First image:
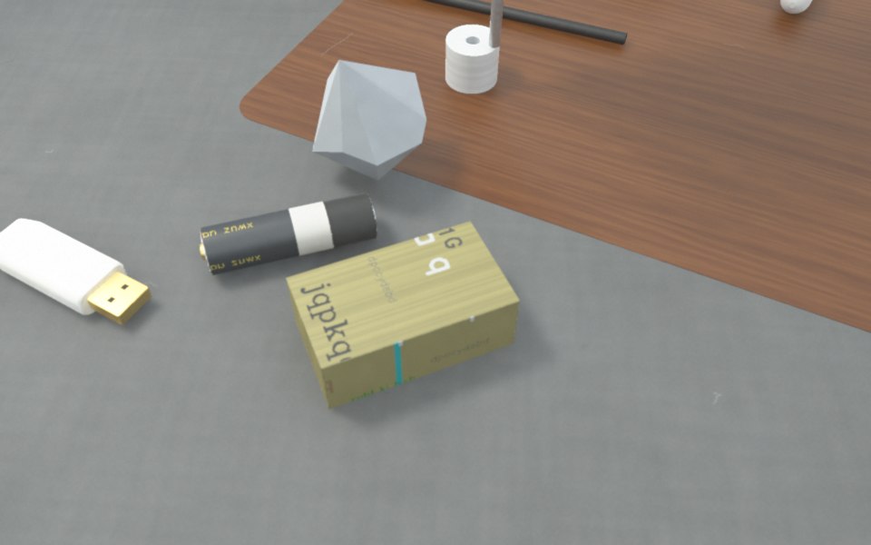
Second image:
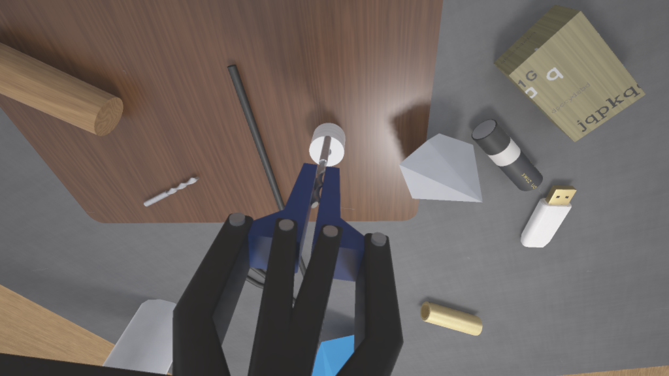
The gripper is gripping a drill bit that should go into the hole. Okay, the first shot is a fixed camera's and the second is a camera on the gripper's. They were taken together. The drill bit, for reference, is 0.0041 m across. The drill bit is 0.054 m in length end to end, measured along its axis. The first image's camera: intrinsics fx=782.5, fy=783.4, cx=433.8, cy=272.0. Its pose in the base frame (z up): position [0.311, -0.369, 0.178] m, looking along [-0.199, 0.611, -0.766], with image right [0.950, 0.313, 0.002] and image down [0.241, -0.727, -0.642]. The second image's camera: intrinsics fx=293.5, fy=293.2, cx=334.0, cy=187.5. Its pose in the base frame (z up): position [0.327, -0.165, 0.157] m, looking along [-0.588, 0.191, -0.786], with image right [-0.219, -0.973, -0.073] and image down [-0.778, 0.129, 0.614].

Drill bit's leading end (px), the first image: [494, 45]
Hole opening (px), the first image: [472, 39]
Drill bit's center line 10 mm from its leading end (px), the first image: [496, 20]
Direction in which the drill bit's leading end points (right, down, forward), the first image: [-0.01, 0.64, 0.77]
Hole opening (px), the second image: [326, 151]
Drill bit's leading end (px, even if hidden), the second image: [327, 138]
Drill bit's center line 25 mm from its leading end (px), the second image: [322, 164]
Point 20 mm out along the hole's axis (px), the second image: [322, 172]
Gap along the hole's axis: 1.3 mm
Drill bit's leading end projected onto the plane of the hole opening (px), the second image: [328, 137]
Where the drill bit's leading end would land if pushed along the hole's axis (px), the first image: [493, 48]

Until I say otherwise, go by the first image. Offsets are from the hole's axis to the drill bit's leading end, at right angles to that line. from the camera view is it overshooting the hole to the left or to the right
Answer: to the right

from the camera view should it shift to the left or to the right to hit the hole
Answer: to the left

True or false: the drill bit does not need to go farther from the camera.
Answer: False

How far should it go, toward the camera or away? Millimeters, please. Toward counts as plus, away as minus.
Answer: -4.9 mm
